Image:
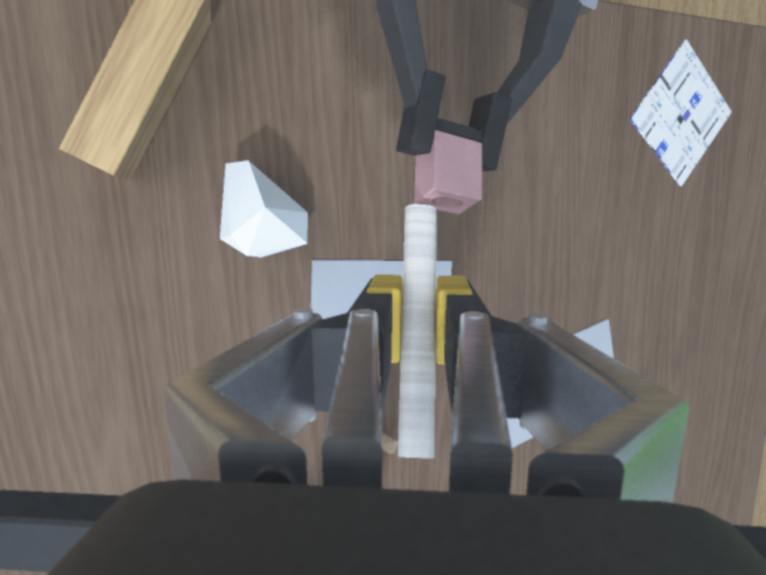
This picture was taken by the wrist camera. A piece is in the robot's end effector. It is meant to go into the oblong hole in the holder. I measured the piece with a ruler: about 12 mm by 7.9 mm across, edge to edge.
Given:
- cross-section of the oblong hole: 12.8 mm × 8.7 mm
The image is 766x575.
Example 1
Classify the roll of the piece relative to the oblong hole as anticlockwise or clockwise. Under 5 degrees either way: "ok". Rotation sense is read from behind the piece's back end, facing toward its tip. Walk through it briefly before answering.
Across its tip, its midline runs from (405, 208) to (436, 210)
Matched to the oblong hole, that would run from (406, 206) to (434, 212)
So it's rolled about 16° anticlockwise
Final answer: anticlockwise

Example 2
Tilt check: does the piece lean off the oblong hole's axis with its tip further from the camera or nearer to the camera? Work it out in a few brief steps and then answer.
If it were straight, the piece would be seen about 67° from end-on
It's seen about 63° from end-on
Its back end leans 67 - 63 = 4° nearer to the camera, so its tip points further from the camera
Final answer: further

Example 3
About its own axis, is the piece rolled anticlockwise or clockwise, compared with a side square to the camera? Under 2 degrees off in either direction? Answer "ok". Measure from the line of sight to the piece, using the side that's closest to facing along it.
clockwise

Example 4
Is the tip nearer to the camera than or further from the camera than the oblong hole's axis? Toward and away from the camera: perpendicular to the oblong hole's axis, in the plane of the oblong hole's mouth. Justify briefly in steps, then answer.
Tip at (420, 209), oblong hole at (447, 202)
Gap along the axis ≈ 4.4 mm
Pushed straight in, it lands at (421, 198)
Its miss has a component of 3.5 px nearer to the camera
Scale that way ≈ 1.07 px/mm
Offset = 3.5 / 1.07 = 3.3 mm
Final answer: nearer
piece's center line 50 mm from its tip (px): (418, 338)
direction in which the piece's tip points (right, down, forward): [0.04, -0.96, 0.29]
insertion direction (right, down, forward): [0.05, -0.97, 0.22]
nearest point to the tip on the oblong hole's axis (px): (446, 213)
